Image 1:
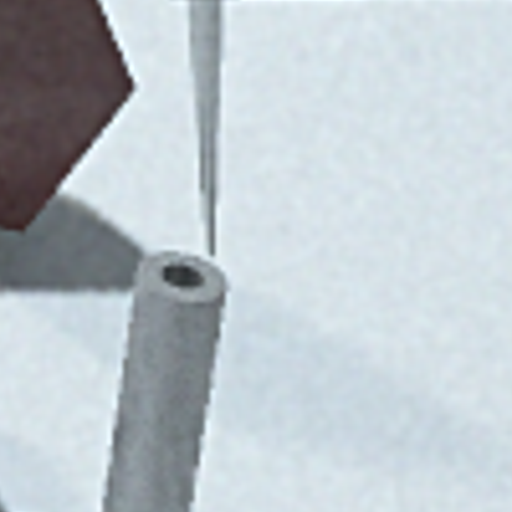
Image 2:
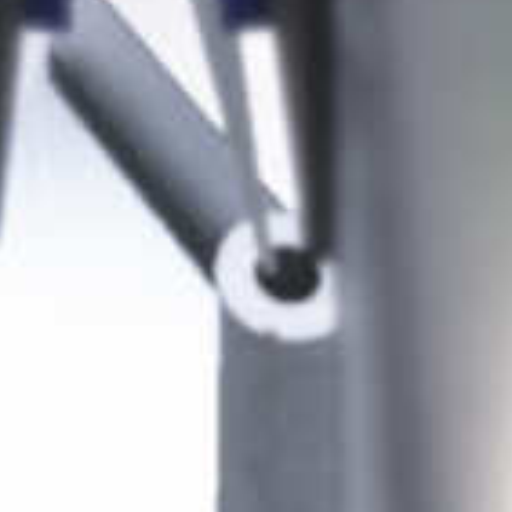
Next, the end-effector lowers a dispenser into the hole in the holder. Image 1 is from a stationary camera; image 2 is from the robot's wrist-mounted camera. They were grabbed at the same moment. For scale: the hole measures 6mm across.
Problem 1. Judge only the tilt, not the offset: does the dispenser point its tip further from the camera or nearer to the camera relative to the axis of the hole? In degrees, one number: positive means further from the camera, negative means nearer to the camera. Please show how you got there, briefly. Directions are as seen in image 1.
If it were straight, the dispenser would be seen about 58° from end-on
It's seen about 50° from end-on
Its upper end leans 58 - 50 = 8° nearer to the camera, so its tip points further from the camera
Answer: 8
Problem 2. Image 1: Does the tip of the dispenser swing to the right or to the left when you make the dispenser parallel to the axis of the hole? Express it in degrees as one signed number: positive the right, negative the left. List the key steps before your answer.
Tip at (210, 254)
30 mm back along its center line: (206, 74)
If it were straight, that would be at (240, 59)
The difference has a component of 32.0 px to the left
At about 7.89 px/mm, that's 32.0 / 7.89 = 4.1 mm
Its upper end leans asin(4.1 / 30) = 8° that way, so its tip points to the right
Answer: -8
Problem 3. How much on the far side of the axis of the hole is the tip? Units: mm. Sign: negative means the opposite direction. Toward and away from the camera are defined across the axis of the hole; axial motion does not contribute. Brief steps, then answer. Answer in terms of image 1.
Image 1: tip at (210, 254), hole at (182, 276)
Image 2: tip at (268, 268), hole at (287, 274)
Let g be the gap along the axis, d the offset away from image 1's camera, and s the offset to the right in image 1
s ≈ 3.2 mm
In image 1 it looks 3.5 mm out along the axis: 0.85 g + 0.53 d = 3.5
In image 2 it looks -1.6 mm across the axis (right is positive): 0.98 d + 0.22 s = -1.6
Solving: g = 5.6 mm, d = -2.4 mm
Answer: -2.4
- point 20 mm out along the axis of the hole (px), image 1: (201, 149)
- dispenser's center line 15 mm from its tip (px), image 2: (240, 132)
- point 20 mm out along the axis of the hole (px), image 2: (295, 118)
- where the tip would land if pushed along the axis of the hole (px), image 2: (266, 309)
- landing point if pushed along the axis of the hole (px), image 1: (204, 290)
